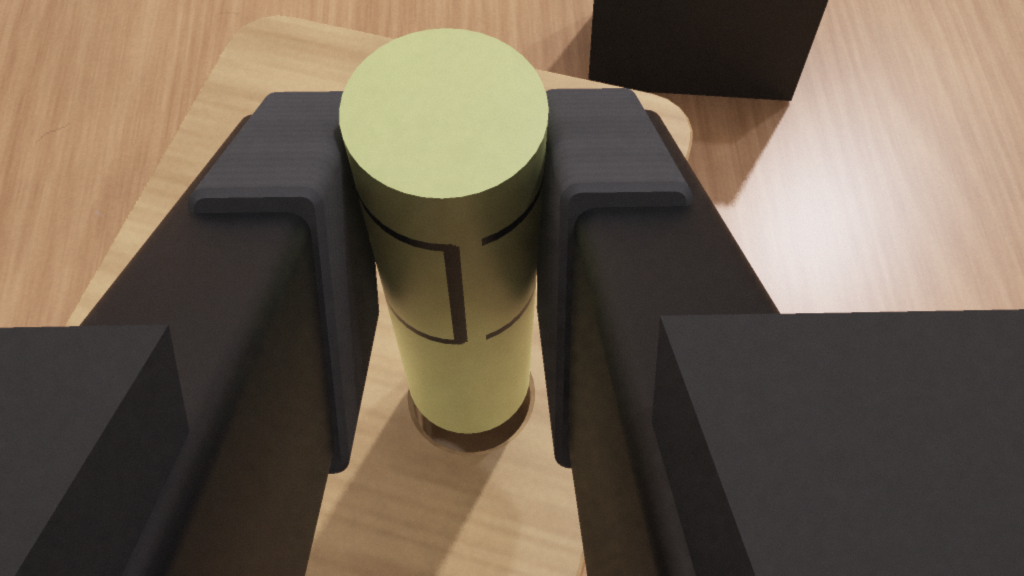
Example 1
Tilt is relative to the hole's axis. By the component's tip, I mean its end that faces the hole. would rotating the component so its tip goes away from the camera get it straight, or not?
no
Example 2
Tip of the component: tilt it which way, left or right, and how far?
2° to the right
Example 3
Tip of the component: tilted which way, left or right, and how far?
2° to the left
